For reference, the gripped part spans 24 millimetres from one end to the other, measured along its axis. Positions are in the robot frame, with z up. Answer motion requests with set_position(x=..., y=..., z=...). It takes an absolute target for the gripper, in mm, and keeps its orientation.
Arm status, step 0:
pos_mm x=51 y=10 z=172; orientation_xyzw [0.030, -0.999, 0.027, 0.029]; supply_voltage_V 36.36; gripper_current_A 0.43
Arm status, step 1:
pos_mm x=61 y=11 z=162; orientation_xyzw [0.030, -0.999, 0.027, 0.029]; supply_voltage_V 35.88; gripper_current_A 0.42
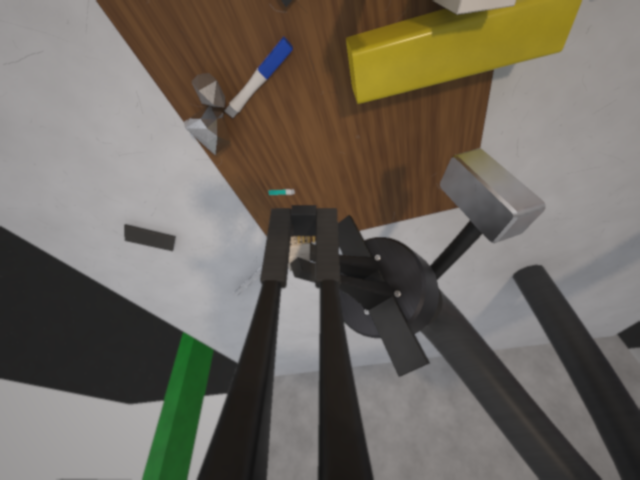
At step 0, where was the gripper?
x=51 y=10 z=172
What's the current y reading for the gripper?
11
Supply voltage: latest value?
35.88 V
